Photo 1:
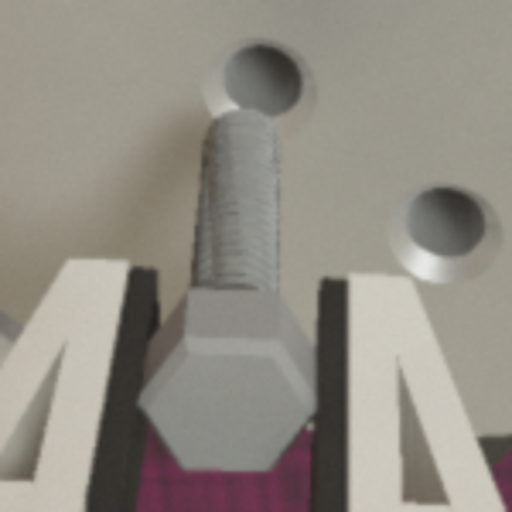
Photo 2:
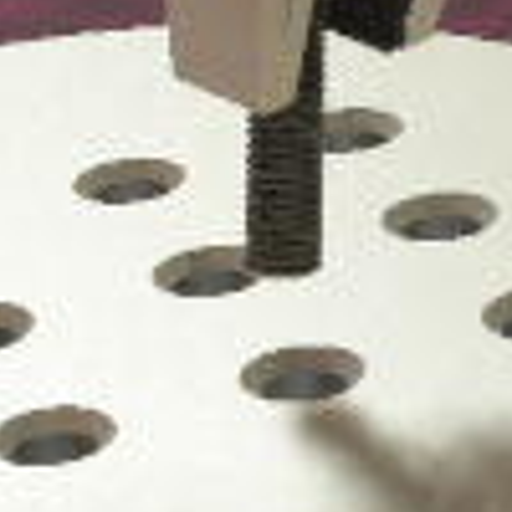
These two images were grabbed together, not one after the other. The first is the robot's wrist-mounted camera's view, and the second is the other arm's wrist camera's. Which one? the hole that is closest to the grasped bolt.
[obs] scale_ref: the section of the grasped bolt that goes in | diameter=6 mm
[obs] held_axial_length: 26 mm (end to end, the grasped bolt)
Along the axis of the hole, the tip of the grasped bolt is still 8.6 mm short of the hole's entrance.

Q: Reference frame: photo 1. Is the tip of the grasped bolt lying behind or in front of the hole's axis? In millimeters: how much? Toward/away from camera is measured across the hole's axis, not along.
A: 0.9 mm in front
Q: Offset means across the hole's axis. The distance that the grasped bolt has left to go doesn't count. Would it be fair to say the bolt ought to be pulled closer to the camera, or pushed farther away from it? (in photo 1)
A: pushed
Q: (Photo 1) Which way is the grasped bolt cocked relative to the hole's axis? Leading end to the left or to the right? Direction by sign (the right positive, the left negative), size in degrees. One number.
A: -9
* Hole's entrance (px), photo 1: (260, 90)
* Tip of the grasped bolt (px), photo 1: (242, 140)
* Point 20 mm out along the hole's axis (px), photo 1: (210, 247)
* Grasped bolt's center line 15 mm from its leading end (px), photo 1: (235, 279)
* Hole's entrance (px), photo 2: (302, 373)
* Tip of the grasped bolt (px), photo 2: (282, 267)
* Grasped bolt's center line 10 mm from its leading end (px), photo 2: (284, 136)
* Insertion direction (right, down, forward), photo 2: [0.09, 0.86, 0.50]
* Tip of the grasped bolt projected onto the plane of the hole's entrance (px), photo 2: (293, 370)
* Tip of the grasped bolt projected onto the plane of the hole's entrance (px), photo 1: (261, 81)
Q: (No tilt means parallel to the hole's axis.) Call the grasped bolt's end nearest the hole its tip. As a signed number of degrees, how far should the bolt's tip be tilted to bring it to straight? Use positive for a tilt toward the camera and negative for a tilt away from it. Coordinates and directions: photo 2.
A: -6°
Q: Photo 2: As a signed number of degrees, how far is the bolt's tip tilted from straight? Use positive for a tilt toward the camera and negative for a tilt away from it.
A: +6°
